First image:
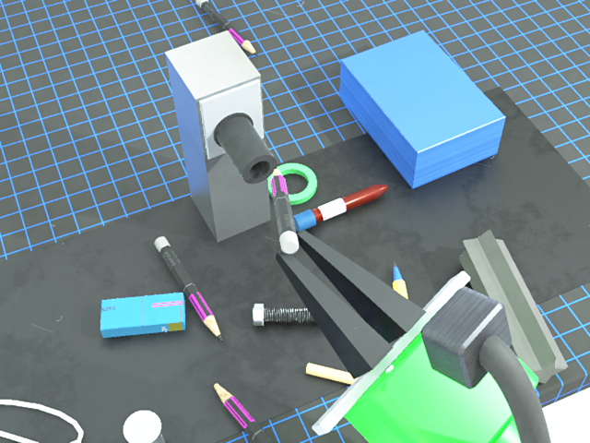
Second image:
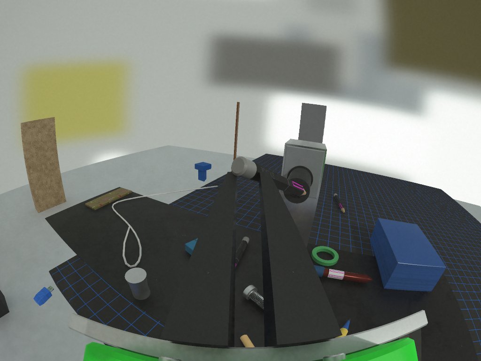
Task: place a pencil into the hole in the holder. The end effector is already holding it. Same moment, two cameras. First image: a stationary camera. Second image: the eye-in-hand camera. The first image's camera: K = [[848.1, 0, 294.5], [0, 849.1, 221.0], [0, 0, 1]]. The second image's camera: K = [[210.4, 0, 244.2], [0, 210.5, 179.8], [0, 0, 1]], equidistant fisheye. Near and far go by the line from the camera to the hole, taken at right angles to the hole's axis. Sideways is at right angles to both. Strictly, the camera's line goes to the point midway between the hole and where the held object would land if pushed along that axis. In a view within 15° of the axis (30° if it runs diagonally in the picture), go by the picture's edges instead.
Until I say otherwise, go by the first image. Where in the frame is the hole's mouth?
(259, 169)
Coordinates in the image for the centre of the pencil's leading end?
(275, 167)
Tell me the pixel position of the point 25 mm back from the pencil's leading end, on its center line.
(278, 184)
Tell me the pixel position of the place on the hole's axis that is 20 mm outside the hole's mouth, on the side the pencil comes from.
(274, 190)
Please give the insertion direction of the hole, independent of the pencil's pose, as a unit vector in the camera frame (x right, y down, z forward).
[-0.47, -0.69, 0.55]
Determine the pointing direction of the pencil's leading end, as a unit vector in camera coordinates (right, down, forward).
[-0.10, -0.47, 0.88]
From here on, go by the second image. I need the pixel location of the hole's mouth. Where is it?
(296, 191)
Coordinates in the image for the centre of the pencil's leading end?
(306, 193)
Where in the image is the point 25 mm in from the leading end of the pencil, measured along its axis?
(296, 189)
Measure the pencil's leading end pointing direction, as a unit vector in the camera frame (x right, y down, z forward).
[0.57, 0.18, 0.80]
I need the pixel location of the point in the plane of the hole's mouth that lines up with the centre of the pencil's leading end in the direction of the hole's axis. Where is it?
(306, 192)
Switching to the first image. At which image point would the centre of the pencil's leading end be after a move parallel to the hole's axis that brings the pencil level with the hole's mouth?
(273, 164)
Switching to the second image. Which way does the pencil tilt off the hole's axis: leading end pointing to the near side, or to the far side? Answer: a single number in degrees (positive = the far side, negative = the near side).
+24
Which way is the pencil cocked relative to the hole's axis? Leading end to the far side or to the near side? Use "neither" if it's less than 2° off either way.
Far side
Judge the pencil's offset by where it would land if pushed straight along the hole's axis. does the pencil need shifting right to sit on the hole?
no
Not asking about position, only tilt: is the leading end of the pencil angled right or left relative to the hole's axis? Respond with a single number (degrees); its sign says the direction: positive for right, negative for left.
+21
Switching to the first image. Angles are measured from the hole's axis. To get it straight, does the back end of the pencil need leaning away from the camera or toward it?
Away from the camera
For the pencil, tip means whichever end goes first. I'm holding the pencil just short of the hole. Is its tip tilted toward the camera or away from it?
Away from the camera.
